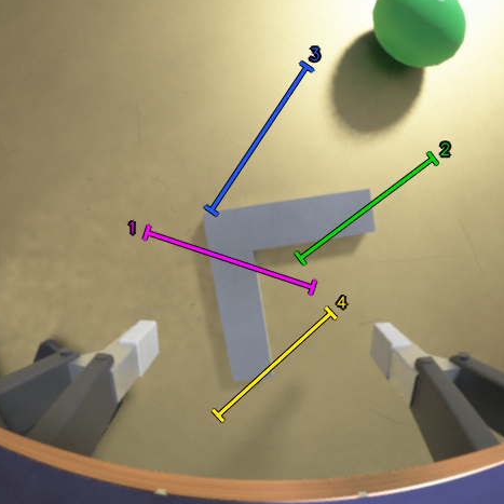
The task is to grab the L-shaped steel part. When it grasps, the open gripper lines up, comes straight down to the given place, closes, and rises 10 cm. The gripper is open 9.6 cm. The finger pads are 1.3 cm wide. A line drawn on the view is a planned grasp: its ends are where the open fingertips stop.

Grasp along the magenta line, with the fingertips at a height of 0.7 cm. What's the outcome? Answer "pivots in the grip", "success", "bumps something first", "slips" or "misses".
success
